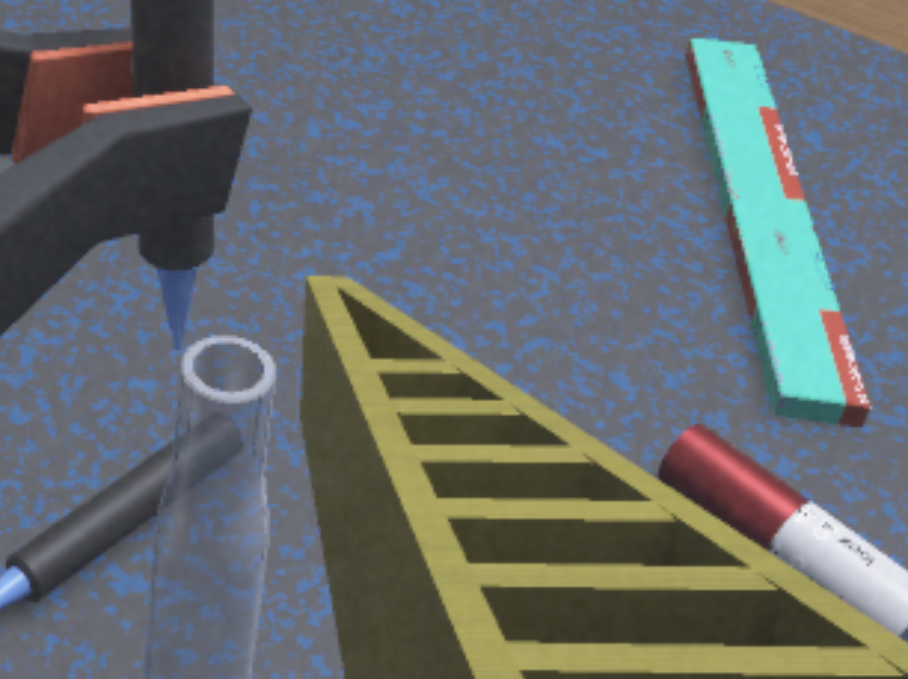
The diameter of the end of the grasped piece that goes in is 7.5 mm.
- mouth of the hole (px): (228, 366)
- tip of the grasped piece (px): (178, 347)
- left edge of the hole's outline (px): (192, 363)
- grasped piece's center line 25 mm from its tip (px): (176, 223)
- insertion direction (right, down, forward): [-0.03, 0.83, 0.56]
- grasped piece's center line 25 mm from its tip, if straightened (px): (187, 230)
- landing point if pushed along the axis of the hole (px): (178, 348)
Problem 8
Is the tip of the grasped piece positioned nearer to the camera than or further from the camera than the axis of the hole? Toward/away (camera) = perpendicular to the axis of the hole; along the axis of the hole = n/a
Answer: further
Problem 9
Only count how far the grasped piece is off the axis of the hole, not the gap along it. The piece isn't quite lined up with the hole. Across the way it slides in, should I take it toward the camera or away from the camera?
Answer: toward
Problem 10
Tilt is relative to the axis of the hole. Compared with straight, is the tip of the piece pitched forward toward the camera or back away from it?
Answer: The tip is pitched forward toward the camera.
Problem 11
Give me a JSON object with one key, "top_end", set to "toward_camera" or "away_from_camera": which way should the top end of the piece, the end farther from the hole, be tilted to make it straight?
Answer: {"top_end": "toward_camera"}
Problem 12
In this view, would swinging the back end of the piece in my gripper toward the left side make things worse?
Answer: Yes
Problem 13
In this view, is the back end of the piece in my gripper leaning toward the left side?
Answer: Yes
